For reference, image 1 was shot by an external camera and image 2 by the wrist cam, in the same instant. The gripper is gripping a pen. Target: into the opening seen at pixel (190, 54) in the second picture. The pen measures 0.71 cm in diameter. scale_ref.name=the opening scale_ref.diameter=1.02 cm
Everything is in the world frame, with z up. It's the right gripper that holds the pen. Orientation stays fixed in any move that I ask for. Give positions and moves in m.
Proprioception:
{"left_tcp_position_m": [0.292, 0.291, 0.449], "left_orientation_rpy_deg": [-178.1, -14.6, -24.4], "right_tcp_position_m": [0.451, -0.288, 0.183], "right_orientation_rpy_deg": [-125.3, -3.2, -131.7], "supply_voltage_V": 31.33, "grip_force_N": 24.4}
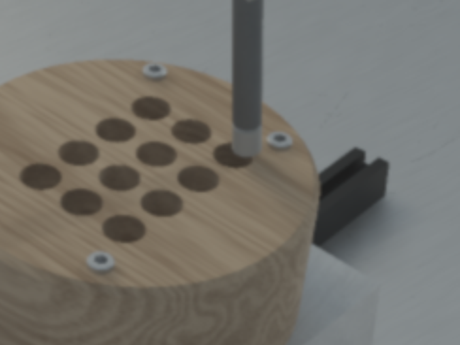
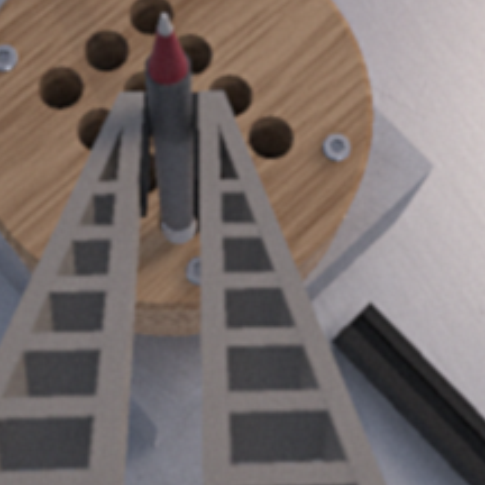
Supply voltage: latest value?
31.33 V
